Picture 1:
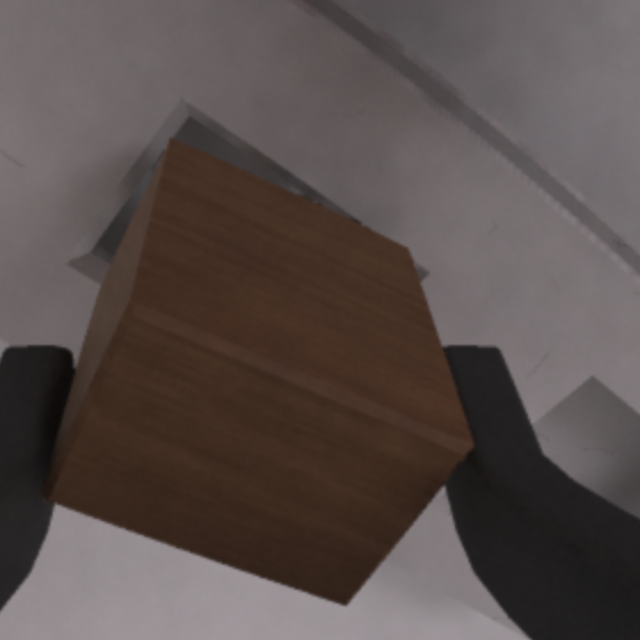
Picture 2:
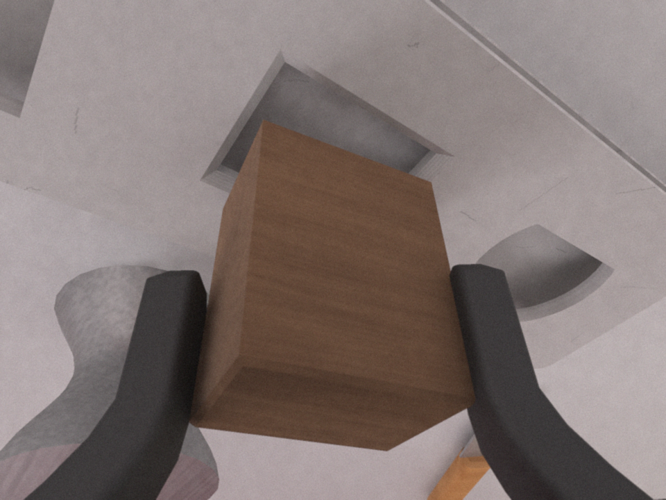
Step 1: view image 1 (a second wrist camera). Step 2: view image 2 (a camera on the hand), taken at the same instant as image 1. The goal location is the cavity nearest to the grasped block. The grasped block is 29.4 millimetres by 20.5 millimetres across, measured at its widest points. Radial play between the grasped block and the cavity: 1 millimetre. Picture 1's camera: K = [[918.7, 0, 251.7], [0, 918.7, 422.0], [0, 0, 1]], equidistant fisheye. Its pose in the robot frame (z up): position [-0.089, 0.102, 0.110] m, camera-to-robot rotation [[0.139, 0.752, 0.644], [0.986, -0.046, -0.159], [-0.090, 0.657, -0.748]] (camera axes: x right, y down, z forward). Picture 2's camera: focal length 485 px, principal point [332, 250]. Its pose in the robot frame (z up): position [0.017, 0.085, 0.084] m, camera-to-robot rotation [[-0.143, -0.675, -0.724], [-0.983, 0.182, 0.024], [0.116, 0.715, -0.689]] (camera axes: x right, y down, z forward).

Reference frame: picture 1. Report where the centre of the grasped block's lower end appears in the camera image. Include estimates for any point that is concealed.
[252, 265]
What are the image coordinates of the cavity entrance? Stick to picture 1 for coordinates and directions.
[244, 265]
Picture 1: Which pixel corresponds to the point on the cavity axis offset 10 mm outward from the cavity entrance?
[235, 313]
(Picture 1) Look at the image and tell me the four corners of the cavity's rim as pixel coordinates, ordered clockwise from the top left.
[186, 122], [406, 274], [292, 388], [86, 260]
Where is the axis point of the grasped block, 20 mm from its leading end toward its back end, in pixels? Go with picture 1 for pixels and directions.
[251, 357]
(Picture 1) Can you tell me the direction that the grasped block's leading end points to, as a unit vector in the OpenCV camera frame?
[0.00, -0.59, 0.81]
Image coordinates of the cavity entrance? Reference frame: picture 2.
[329, 168]
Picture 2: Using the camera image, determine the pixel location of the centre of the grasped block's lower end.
[324, 192]
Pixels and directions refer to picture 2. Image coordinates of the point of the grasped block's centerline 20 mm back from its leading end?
[326, 291]
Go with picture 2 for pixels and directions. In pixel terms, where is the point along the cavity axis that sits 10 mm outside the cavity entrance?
[336, 206]
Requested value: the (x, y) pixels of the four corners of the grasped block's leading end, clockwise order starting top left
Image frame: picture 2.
[266, 121], [424, 180], [368, 246], [228, 204]
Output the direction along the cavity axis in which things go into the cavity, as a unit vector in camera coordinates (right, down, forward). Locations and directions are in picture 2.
[-0.12, -0.72, 0.69]
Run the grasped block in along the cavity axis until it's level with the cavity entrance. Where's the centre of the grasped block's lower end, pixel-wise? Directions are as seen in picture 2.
[322, 179]
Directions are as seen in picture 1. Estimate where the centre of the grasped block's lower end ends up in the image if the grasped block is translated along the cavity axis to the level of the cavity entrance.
[254, 249]
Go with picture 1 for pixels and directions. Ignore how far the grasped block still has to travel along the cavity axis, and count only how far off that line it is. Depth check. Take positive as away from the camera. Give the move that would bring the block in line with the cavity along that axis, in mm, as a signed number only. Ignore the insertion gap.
+2.5
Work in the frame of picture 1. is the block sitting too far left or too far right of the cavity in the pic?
too far right
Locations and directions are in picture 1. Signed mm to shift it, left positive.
0.9 mm
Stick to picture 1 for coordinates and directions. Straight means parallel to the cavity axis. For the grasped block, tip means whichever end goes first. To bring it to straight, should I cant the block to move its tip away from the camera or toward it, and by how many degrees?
Tip toward the camera, 6°
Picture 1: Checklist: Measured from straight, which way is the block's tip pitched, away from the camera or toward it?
The tip is pitched 6° away from the camera.
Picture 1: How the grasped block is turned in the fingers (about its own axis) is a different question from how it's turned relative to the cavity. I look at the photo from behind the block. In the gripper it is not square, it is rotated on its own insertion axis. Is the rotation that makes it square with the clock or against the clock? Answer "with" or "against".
against
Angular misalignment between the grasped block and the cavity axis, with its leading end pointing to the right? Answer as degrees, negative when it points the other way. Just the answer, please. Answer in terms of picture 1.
-4
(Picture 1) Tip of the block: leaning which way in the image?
Left
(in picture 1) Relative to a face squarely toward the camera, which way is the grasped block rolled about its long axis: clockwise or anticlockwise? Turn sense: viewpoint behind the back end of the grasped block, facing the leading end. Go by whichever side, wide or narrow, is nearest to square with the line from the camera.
clockwise
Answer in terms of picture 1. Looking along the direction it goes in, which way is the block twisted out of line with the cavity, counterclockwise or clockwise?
It's twisted 9° counterclockwise out of line.
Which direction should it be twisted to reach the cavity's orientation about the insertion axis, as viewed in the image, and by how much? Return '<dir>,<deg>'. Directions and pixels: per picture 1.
clockwise,9
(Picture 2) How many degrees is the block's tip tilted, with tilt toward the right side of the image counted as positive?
6°
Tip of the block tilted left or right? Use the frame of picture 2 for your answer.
Right
